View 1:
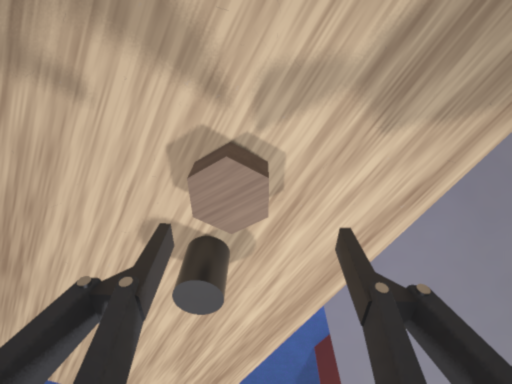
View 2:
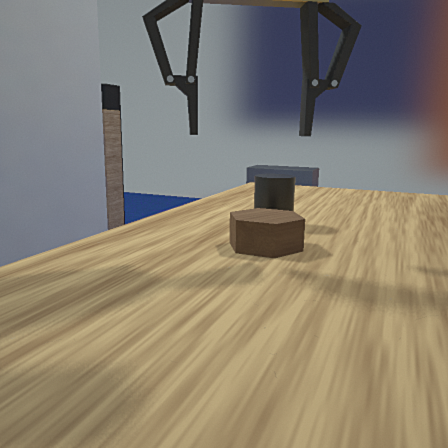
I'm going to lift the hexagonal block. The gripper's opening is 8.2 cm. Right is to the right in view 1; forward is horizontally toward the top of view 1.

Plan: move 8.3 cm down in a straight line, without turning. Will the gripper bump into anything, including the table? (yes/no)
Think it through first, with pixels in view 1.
Path of the gripper's tip: (254, 237) to (256, 165)
Height above the table: 9.6 cm to 1.3 cm
After 6.8 cm, a finger hits the hexagonal block at (198, 182).
Answer: yes
